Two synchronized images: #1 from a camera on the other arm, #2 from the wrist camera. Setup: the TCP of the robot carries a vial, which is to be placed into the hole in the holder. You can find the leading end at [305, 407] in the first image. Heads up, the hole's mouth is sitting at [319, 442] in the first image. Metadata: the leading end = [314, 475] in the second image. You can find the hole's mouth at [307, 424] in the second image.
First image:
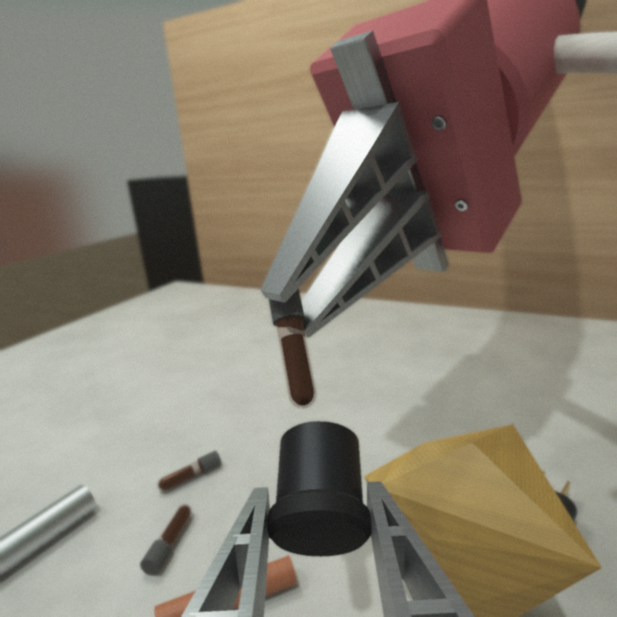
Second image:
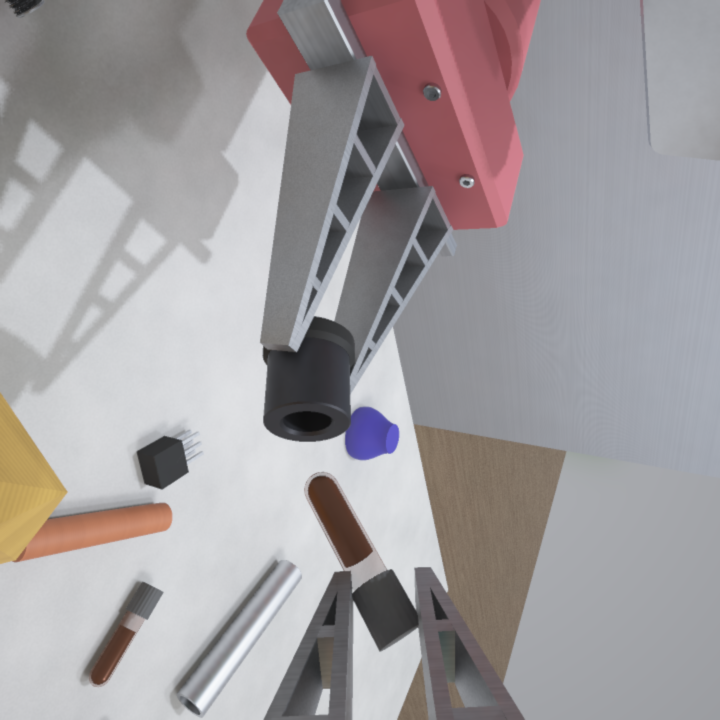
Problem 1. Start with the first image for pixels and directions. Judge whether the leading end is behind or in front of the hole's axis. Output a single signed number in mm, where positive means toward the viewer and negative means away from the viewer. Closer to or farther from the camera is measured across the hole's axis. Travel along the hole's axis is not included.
-0.5

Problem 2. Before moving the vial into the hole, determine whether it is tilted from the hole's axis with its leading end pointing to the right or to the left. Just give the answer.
right

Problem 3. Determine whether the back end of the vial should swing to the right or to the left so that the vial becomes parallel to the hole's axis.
right

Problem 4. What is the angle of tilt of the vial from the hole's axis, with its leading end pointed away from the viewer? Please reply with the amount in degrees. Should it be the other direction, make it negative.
+25

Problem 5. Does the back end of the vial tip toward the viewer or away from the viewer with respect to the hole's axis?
toward
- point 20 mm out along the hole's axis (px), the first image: [319, 384]
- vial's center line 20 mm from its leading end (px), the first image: [293, 344]
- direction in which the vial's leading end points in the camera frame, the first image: [0.20, 0.90, -0.38]
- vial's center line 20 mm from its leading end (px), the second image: [354, 549]
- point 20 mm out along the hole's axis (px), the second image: [305, 503]
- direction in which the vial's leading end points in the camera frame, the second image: [-0.50, -0.72, 0.49]
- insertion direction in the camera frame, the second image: [-0.04, -0.83, 0.56]
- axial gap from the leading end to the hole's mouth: 11.7 mm
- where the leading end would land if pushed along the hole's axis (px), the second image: [314, 431]
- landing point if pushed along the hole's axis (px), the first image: [304, 443]

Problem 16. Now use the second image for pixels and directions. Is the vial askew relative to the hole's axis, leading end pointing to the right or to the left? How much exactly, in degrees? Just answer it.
27° left

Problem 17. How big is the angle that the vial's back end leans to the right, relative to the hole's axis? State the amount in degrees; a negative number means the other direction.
+27
